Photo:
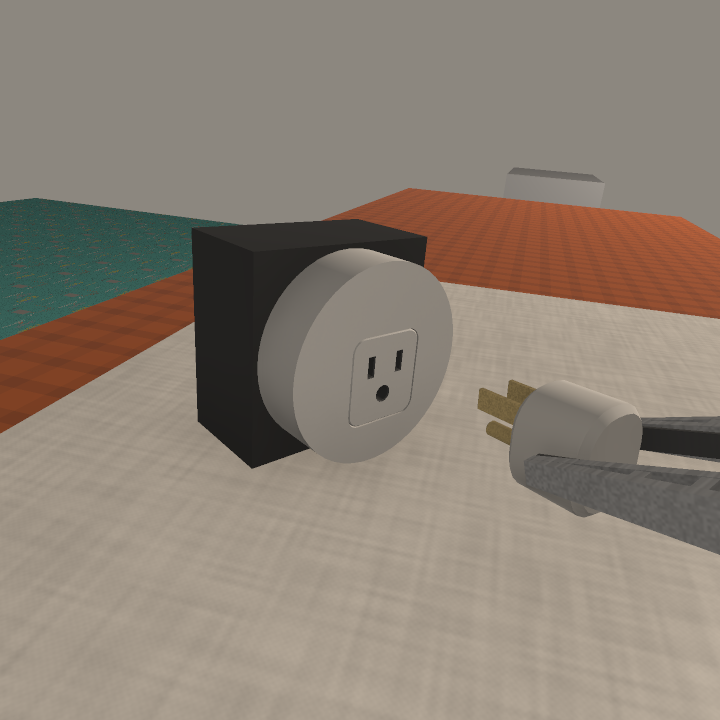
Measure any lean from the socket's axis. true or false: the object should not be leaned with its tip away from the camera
true
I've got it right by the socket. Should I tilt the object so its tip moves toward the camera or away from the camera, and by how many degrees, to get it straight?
Tip toward the camera, 6°
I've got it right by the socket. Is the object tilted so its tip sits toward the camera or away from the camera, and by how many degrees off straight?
Tip away from the camera, 6°
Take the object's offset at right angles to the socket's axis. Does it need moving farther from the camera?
No.
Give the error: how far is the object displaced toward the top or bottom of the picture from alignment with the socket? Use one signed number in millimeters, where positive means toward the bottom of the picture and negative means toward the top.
-6.5 mm
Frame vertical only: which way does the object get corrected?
Toward the bottom
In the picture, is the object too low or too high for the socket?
It's too high in the picture.
